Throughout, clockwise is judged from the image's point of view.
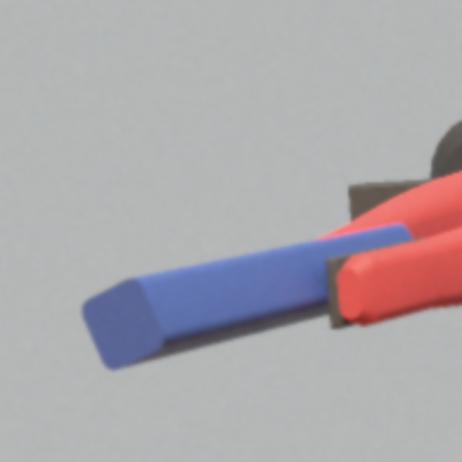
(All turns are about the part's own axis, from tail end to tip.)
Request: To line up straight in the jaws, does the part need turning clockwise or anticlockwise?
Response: clockwise

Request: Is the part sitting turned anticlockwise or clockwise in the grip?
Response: anticlockwise
